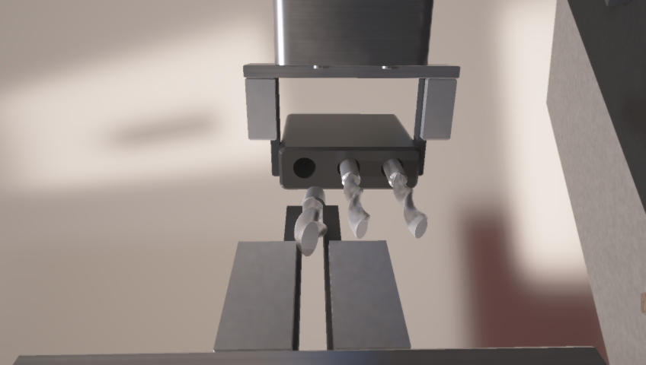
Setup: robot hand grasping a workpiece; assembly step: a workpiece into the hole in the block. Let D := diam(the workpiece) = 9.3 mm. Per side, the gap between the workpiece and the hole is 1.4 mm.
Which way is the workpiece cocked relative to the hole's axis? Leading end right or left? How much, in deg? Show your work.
Leading end at (315, 195)
50 mm back along its center line: (312, 216)
If it were straight, that would be at (316, 264)
The difference has a component of 4.4 px left
At about 3.0 px/mm, that's 4.4 / 3.0 = 1.5 mm
Its back end leans asin(1.5 / 50) = 2° that way, so its leading end points right
Answer: 2° right

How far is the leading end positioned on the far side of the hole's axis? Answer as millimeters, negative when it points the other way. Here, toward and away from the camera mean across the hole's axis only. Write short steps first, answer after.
Leading end at (315, 195), hole at (304, 168)
Gap along the axis ≈ 31.1 mm
Pushed straight in, it lands at (314, 168)
Its miss has a component of 0.2 px farther from the camera
Scale that way ≈ 1.73 px/mm
Offset = 0.2 / 1.73 = 0.1 mm
Answer: +0.1

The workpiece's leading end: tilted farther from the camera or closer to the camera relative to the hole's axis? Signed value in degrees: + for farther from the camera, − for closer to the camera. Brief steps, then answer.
Leading end at (315, 195)
50 mm back along its center line: (312, 216)
If it were straight, that would be at (316, 264)
The difference has a component of 42.6 px closer to the camera
At about 2.49 px/mm, that's 42.6 / 2.49 = 17.1 mm
Its back end leans asin(17.1 / 50) = 20° that way, so its leading end points farther from the camera
Answer: +20
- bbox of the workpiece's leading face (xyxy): [307, 188, 323, 203]
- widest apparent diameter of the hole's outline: 23 px
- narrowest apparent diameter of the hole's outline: 21 px
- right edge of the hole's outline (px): (316, 168)
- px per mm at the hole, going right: 1.9
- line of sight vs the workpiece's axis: 8°
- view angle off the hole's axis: 24°
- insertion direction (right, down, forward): [-0.03, -0.44, 0.90]
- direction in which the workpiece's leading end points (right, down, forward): [0.00, -0.10, 0.99]
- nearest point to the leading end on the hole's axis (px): (303, 195)
